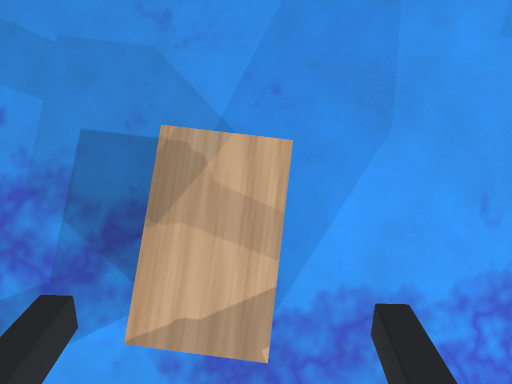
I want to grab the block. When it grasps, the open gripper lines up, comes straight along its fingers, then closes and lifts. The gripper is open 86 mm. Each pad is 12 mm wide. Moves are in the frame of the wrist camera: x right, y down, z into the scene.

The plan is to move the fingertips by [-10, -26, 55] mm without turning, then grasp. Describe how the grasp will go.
It's held firmly, and lifts cleanly.
